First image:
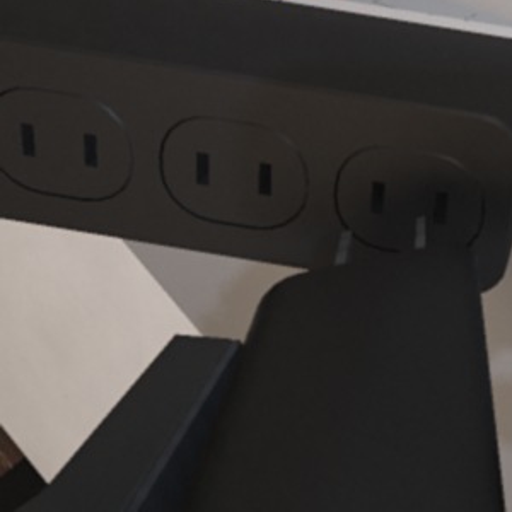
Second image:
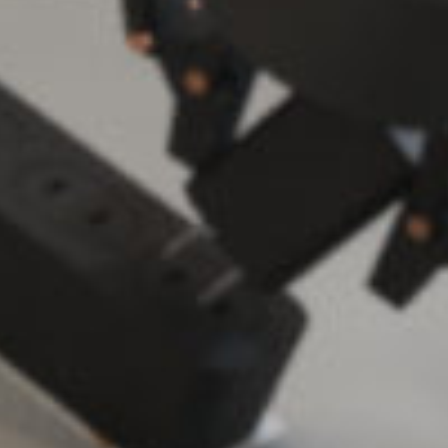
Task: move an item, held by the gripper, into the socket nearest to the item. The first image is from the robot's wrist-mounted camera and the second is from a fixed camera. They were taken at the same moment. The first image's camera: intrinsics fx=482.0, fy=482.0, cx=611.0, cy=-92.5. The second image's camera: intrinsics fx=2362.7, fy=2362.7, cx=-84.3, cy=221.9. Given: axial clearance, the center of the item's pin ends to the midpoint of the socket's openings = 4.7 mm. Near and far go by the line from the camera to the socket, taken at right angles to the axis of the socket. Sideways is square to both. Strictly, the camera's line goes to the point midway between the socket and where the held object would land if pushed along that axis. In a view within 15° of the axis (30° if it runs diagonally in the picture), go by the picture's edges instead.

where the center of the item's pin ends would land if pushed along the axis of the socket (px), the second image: [180, 291]
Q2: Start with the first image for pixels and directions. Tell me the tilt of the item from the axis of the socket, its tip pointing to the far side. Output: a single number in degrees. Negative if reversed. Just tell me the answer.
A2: 15
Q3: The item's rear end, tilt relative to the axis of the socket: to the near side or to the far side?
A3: near side
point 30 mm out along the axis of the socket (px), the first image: [310, 374]
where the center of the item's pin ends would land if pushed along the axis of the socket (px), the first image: [396, 217]
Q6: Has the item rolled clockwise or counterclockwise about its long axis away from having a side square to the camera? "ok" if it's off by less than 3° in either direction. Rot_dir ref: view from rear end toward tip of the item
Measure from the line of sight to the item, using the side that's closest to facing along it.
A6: counterclockwise
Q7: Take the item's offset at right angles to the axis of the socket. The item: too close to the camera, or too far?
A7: Too far
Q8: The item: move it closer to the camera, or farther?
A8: Closer
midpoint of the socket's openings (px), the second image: [198, 292]
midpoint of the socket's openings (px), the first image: [409, 203]
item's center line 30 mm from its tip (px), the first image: [364, 407]
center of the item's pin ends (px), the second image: [188, 274]
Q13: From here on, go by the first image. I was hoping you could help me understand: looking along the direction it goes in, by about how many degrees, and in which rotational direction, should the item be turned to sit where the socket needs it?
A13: 4° clockwise
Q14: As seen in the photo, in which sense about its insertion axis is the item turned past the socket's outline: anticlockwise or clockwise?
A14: anticlockwise
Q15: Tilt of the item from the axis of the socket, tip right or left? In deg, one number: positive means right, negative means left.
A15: -18
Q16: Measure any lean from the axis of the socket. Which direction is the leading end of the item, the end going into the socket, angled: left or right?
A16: left
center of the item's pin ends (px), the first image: [384, 238]
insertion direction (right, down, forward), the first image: [0.04, -0.18, 0.98]
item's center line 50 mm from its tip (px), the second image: [350, 143]
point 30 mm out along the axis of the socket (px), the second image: [247, 183]
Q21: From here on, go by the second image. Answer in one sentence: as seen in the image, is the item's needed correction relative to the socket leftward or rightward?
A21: Its needed correction is rightward.
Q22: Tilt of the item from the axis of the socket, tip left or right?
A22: left
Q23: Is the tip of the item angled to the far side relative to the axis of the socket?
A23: yes
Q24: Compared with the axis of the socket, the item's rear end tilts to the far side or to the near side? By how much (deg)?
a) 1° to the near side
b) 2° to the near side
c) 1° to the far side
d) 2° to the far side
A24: b
